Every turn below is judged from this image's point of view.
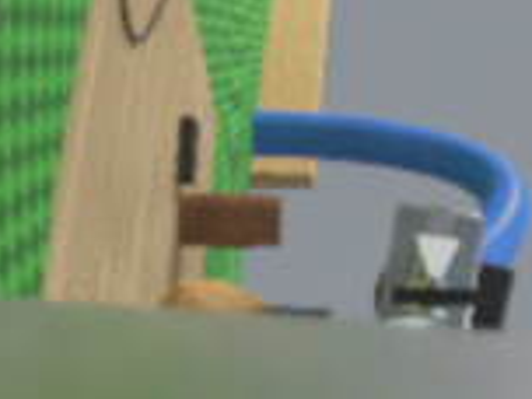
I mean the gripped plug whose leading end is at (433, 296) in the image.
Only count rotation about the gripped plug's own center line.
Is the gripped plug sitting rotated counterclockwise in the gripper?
Yes
